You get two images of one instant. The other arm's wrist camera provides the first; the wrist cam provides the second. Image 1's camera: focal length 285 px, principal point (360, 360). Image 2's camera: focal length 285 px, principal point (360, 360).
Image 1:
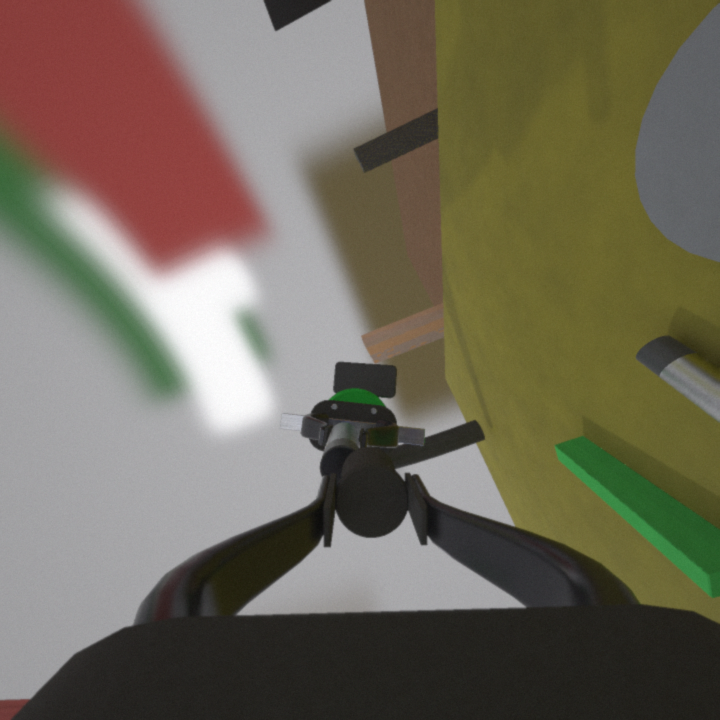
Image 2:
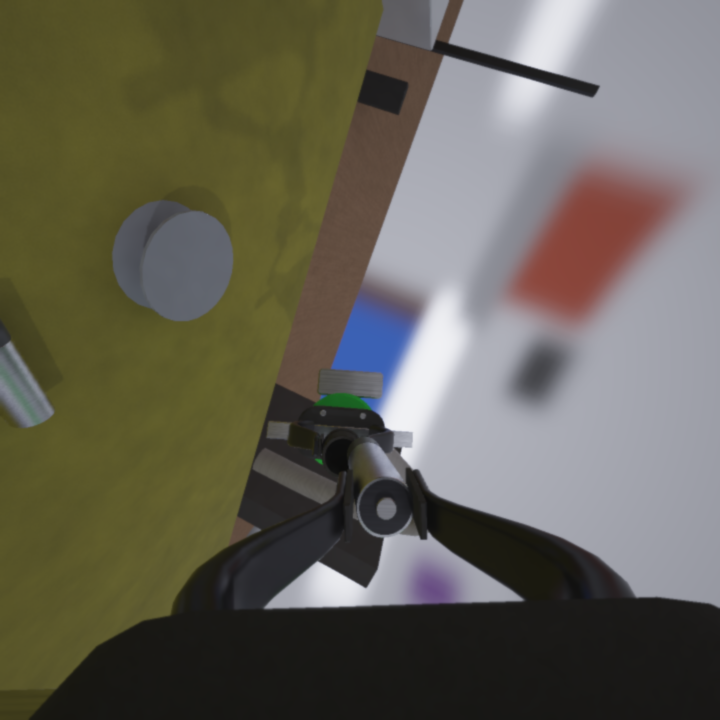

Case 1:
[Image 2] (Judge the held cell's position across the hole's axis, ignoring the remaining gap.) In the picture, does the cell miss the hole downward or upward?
It misses upward in the picture.
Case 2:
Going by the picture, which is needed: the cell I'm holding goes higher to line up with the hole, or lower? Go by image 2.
lower
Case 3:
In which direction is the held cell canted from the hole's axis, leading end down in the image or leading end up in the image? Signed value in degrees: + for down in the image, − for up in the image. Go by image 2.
-3
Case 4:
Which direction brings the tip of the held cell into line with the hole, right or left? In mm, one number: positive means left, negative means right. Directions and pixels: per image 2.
11.6
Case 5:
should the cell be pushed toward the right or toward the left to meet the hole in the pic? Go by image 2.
toward the left
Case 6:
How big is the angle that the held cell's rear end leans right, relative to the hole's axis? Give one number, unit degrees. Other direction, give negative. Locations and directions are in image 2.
1
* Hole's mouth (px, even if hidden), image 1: (368, 472)
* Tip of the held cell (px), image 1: (341, 467)
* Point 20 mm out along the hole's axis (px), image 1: (366, 456)
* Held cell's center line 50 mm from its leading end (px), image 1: (343, 441)
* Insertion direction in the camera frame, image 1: [0.02, -0.01, -1.00]
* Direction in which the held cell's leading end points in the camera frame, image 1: [0.04, -0.07, -1.00]
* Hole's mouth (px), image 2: (342, 456)
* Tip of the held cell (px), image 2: (364, 454)
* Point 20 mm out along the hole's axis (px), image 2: (343, 465)
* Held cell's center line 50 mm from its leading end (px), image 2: (378, 489)
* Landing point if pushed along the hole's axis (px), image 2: (364, 453)
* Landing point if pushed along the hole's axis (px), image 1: (341, 467)
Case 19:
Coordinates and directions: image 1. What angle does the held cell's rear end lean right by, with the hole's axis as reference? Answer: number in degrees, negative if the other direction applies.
-1
